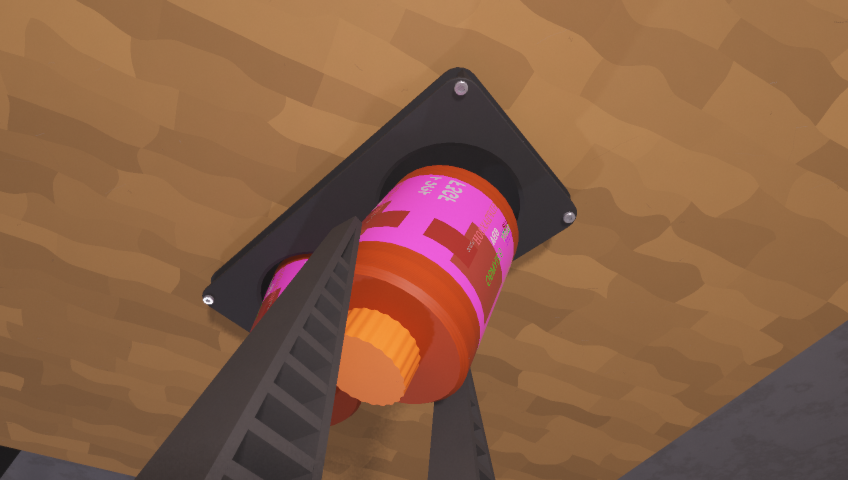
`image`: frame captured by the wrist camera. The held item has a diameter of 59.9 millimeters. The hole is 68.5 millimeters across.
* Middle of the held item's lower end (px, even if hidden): (451, 226)
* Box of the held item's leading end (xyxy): [393, 168, 514, 277]
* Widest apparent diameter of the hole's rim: 142 px
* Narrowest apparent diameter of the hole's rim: 119 px
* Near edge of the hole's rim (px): (445, 147)
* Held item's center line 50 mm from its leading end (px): (406, 297)
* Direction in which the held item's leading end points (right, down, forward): [0.38, -0.54, 0.76]
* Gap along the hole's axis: 21.5 mm
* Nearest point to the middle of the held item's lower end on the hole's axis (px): (450, 238)
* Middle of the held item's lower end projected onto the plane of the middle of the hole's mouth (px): (449, 200)
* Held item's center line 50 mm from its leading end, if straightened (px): (456, 305)
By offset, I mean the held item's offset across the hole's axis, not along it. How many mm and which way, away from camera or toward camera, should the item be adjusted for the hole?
6.5 mm away from the camera.
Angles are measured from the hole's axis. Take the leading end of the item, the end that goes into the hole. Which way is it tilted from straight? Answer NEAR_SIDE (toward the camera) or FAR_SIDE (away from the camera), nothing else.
FAR_SIDE
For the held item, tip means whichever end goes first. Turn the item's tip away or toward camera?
toward
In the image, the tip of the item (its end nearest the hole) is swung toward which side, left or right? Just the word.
right
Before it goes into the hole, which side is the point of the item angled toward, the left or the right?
It's angled toward the right.
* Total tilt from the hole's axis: 21°
